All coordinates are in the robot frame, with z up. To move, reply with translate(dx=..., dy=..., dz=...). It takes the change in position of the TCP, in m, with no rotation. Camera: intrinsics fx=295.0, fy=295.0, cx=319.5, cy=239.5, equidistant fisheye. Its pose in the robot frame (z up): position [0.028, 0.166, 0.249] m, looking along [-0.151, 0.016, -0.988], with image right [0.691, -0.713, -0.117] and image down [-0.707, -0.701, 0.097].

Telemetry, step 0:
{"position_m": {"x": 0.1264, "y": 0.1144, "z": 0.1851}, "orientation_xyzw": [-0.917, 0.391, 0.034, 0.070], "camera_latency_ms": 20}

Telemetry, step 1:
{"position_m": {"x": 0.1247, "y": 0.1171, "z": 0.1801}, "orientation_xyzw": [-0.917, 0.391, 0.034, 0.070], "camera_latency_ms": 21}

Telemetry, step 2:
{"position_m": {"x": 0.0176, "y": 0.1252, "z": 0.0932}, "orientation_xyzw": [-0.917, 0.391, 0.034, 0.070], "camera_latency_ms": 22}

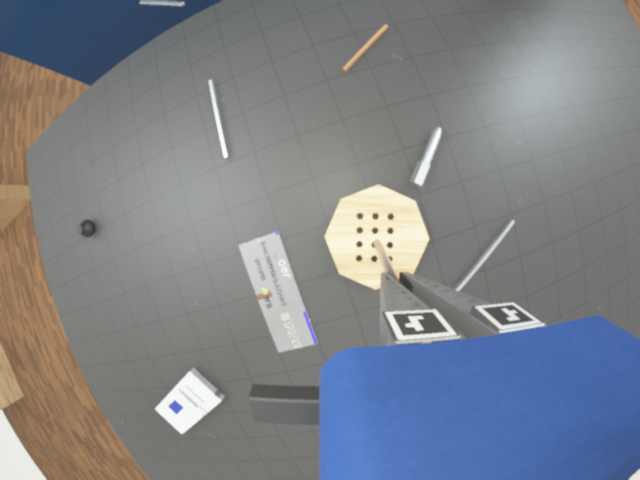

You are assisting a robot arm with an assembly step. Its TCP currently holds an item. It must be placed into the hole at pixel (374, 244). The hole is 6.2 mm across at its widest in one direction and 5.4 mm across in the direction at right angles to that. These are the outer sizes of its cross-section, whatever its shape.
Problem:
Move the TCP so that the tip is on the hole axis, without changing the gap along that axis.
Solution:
translate(dx=-0.0033, dy=-0.0034, dz=0.0000)
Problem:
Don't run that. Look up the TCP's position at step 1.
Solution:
{"x": 0.1247, "y": 0.1171, "z": 0.1801}
